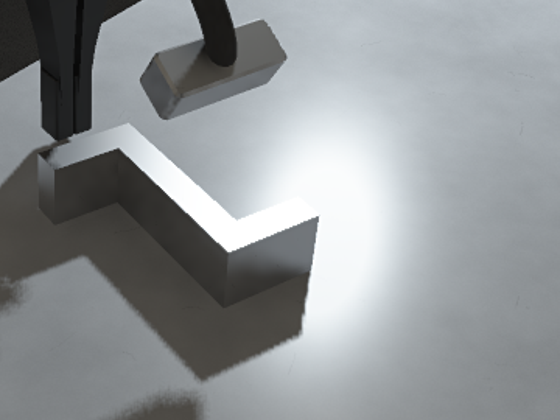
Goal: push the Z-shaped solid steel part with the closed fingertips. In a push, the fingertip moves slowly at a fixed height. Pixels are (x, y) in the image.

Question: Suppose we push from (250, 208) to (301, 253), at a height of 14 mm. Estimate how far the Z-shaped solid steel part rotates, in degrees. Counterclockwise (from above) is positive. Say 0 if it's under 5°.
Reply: -9
